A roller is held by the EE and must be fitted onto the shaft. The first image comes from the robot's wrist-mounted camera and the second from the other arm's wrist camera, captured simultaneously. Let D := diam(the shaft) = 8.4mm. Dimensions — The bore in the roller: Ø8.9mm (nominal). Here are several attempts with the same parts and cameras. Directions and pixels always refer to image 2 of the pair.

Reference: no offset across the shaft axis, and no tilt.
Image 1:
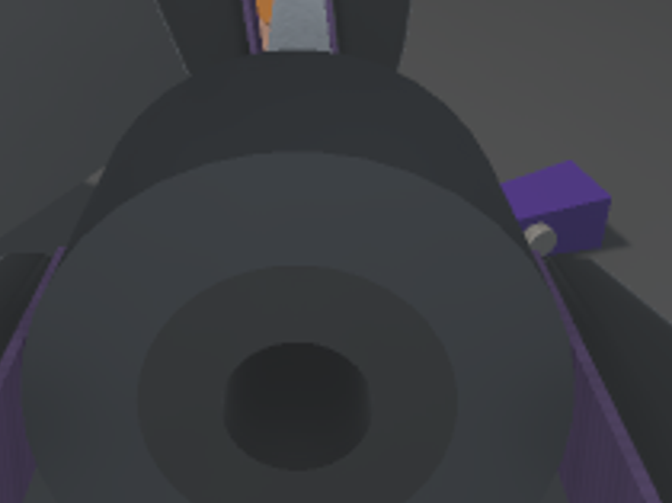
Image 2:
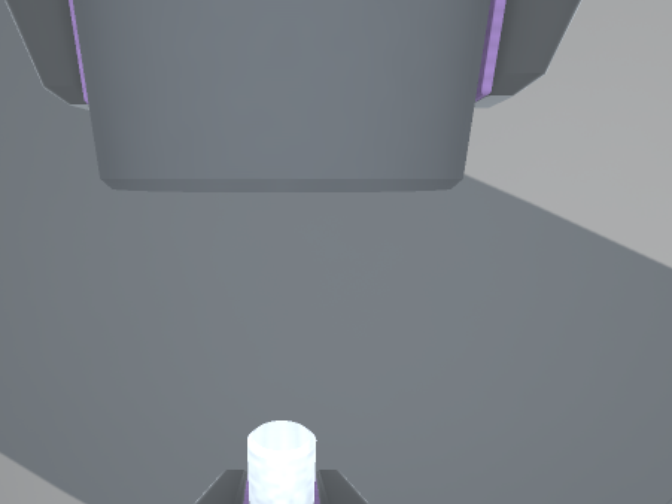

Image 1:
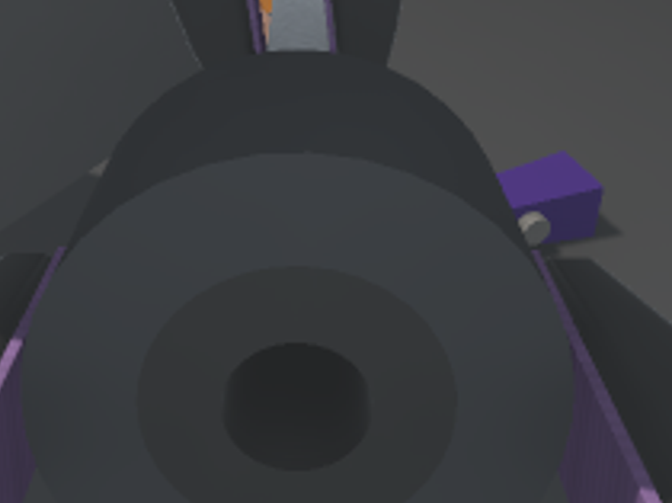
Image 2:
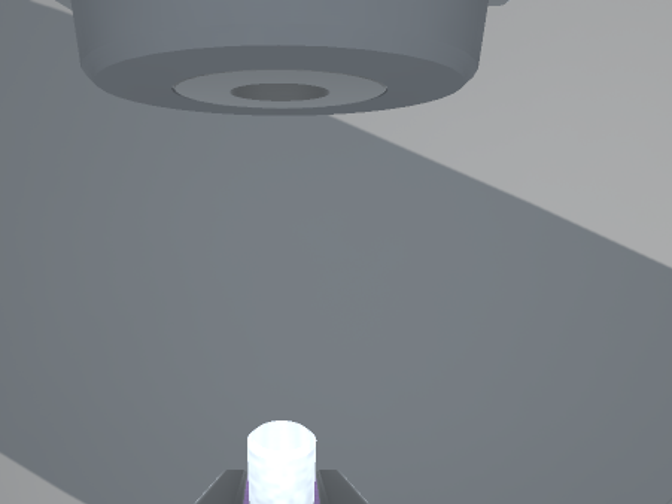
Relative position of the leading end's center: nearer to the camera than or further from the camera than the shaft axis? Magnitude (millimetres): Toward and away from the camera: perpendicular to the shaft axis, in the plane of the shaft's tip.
0 mm

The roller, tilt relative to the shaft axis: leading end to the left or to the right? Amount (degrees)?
Left, 0.2°

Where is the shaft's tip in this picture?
[281, 434]

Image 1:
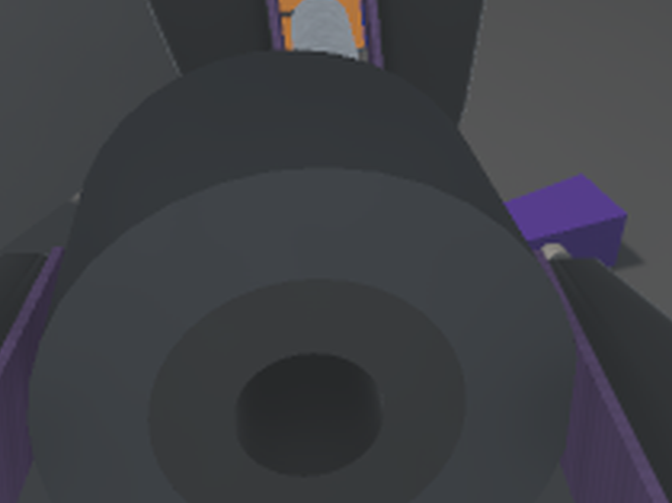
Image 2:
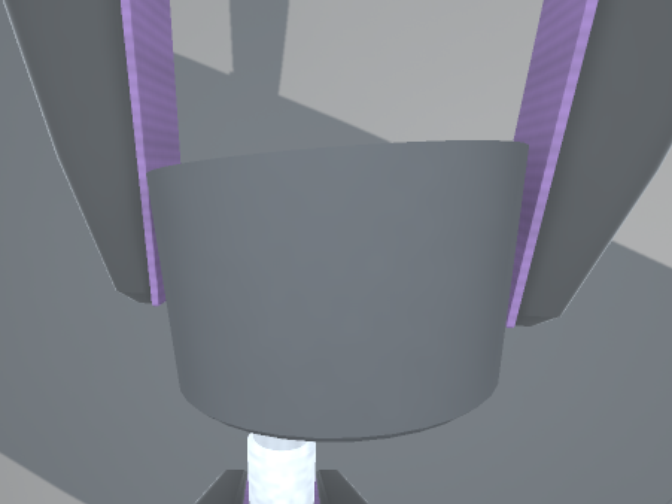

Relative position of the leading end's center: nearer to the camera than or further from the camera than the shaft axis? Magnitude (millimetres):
Nearer, 2 mm

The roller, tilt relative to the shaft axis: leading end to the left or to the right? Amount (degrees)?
Right, 3.6°

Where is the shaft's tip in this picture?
[281, 434]

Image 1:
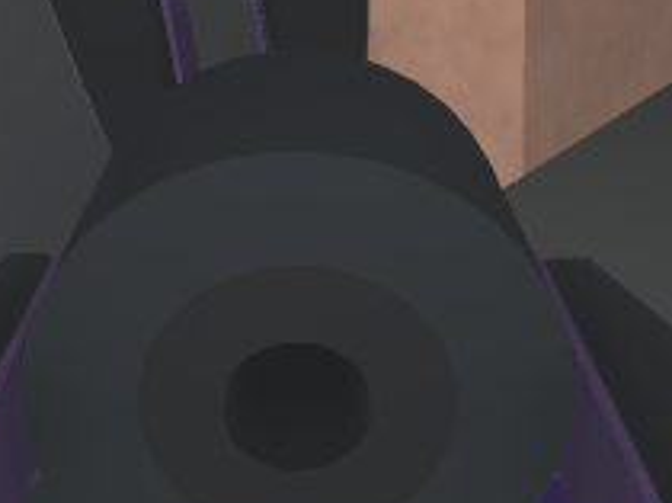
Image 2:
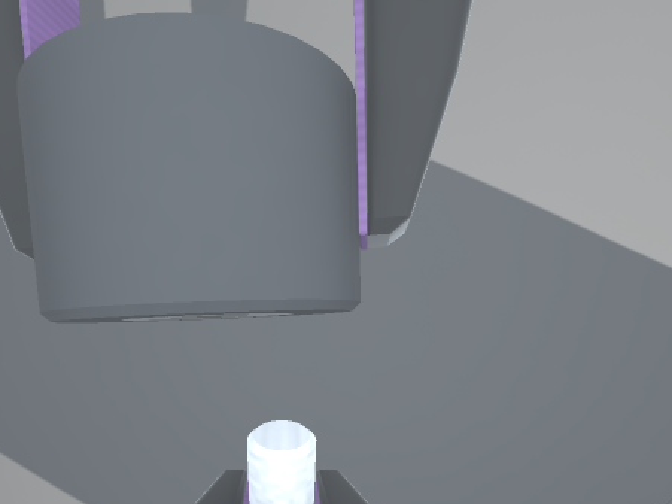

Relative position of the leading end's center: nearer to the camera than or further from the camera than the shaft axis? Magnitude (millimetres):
Further, 1 mm

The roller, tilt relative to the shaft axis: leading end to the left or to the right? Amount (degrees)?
Right, 0.9°

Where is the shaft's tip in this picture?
[281, 434]

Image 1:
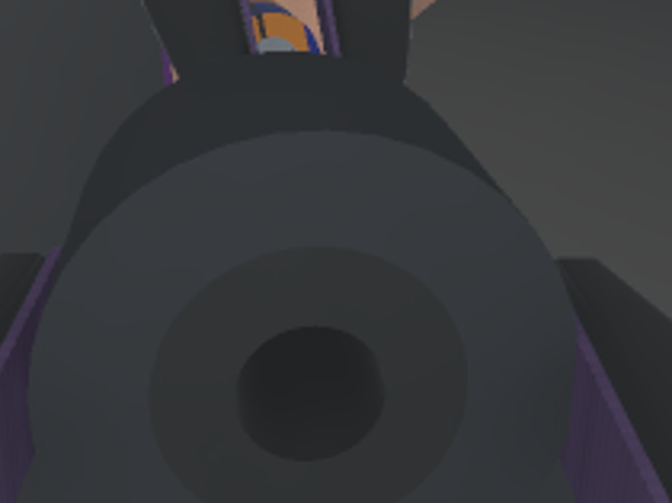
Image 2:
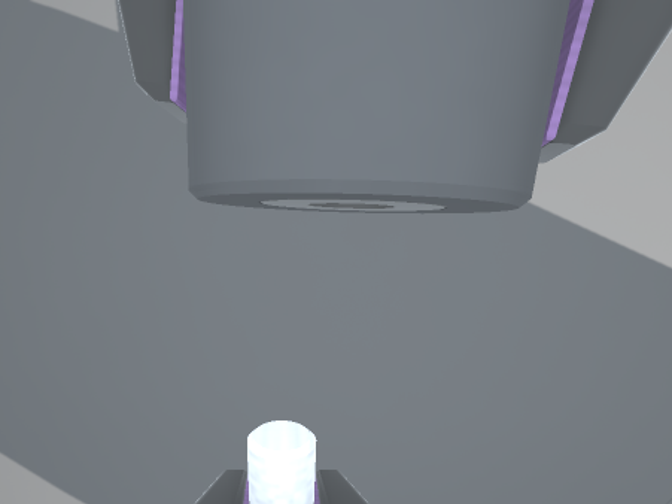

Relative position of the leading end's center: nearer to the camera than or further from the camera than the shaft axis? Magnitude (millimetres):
Further, 3 mm

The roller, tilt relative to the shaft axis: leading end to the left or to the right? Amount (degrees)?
Left, 1.4°

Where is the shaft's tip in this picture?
[281, 434]
